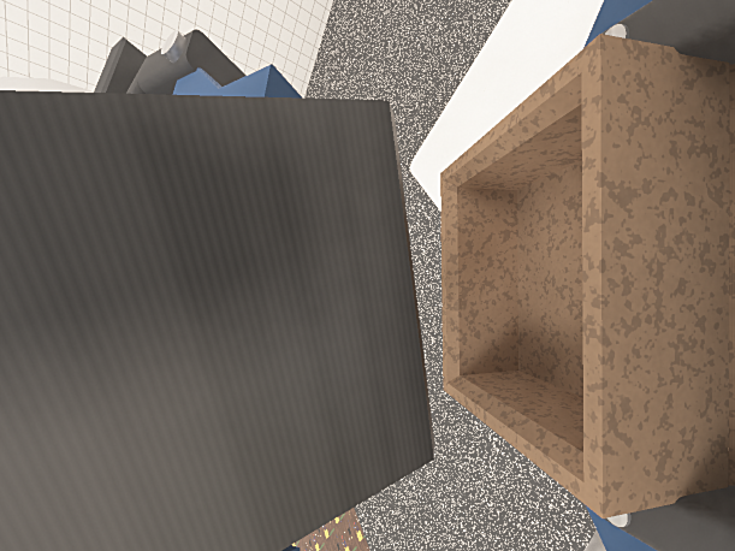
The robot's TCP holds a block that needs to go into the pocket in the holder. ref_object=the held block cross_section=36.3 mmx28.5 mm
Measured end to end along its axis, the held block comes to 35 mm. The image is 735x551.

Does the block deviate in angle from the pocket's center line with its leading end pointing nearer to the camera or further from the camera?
Further
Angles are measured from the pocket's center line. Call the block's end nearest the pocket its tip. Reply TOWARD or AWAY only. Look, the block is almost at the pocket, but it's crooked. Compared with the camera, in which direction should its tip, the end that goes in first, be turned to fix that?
TOWARD
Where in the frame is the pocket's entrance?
x=491, y=281
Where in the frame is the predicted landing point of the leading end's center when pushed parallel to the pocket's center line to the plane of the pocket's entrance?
x=504, y=281
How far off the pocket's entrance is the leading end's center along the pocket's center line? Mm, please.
22 mm
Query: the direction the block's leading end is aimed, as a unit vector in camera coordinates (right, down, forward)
[0.86, -0.24, 0.44]
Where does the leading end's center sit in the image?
x=362, y=283
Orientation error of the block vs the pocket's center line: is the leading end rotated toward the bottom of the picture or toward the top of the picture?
Up
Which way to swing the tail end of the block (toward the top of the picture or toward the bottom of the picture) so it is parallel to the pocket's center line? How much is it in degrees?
12 degrees up
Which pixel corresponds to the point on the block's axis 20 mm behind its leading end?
x=198, y=325
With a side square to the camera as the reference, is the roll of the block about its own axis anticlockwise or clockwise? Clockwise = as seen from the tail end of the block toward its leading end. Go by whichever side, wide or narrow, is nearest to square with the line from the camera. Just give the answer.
Clockwise
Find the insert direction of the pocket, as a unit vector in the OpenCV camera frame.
[0.98, -0.02, 0.22]
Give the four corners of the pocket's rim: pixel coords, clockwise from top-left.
x=448, y=186, x=567, y=101, x=569, y=454, x=450, y=376
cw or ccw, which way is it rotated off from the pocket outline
cw
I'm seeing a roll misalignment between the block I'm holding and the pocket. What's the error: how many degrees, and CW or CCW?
10° CW
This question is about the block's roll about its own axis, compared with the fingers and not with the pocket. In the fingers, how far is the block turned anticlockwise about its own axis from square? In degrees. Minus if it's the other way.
-25
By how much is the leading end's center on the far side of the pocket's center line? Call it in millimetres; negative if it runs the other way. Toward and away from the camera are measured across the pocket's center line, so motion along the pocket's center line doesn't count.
-4
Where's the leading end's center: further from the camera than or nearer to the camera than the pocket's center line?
Nearer
